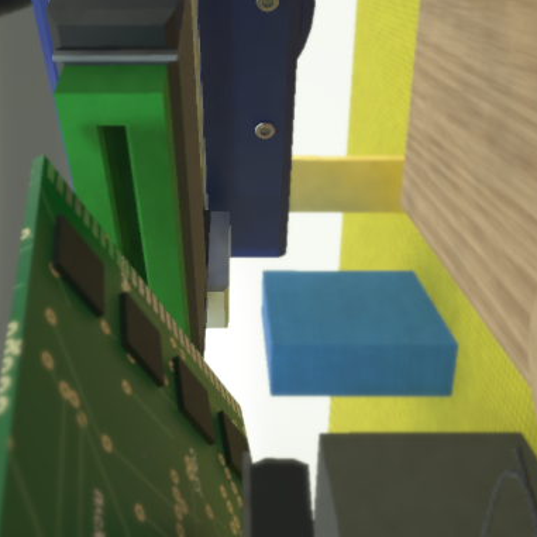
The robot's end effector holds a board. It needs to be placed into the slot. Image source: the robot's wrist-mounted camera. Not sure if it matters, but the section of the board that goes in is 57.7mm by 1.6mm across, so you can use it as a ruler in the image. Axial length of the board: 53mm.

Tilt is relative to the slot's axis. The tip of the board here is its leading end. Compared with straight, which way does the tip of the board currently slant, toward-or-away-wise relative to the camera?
Away from the camera

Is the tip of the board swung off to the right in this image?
No.

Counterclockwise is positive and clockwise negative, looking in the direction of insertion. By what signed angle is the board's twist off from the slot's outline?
+25°

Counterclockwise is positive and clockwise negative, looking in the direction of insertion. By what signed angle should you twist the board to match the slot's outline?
-25°

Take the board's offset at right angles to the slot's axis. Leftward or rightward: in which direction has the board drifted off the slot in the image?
Rightward

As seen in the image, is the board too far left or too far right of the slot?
Too far right

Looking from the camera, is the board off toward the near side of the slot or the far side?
Near side
